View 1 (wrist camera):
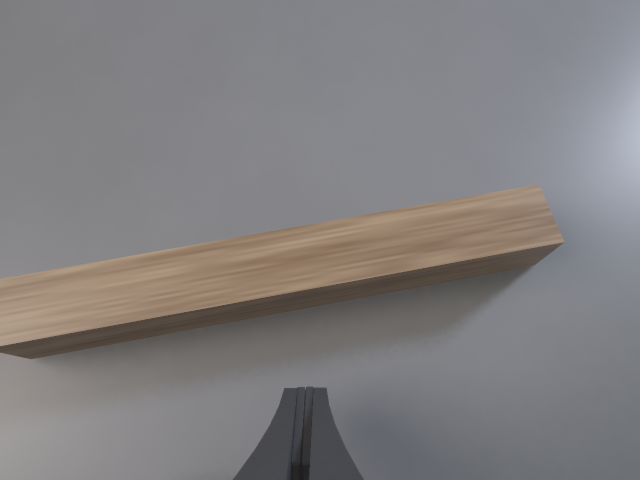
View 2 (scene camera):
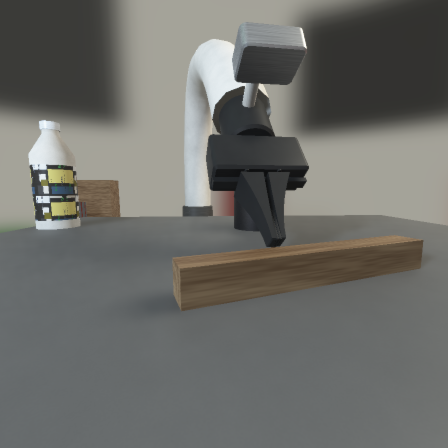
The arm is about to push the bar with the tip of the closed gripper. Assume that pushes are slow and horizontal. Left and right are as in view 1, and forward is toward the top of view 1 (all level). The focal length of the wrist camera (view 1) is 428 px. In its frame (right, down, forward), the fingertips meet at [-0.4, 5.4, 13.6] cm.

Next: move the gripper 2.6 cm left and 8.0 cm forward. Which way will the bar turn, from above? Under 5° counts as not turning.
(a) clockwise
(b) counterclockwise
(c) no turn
a

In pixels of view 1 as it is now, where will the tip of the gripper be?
[243, 190]

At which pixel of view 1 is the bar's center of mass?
[283, 272]

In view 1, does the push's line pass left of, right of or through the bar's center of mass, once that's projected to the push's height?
Left of it

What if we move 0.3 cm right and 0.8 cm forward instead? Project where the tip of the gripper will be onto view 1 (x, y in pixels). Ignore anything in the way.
[316, 382]

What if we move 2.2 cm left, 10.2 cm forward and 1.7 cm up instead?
[249, 115]

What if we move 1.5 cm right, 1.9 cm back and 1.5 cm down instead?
[353, 470]

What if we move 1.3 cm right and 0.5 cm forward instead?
[348, 392]
